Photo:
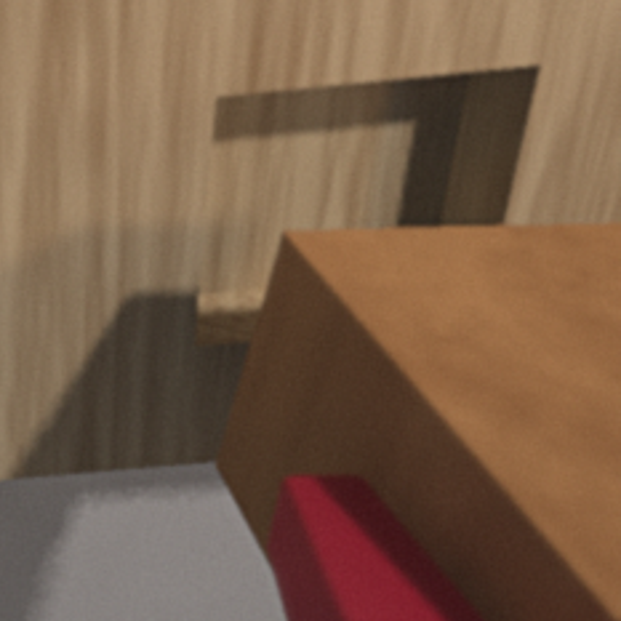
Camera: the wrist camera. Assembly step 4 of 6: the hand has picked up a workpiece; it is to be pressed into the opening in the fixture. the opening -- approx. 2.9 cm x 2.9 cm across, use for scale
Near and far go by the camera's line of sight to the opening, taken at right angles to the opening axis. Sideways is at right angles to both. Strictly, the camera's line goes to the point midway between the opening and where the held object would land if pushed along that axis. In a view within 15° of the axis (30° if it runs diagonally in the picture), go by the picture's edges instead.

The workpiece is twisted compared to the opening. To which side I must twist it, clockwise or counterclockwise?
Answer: Counterclockwise

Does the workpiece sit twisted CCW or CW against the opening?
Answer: It sits twisted 5° CW.

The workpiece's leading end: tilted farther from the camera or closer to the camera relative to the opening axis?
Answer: Closer

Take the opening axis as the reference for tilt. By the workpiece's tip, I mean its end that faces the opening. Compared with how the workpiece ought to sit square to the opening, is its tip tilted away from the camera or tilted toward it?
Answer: Toward it
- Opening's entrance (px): (356, 215)
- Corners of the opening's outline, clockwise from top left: (215, 96), (541, 64), (481, 320), (194, 346)
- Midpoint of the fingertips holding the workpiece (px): (542, 503)
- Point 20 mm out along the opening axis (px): (526, 371)
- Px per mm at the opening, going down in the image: 10.9
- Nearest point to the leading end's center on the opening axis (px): (425, 278)
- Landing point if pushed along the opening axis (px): (333, 279)
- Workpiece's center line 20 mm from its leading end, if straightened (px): (599, 562)
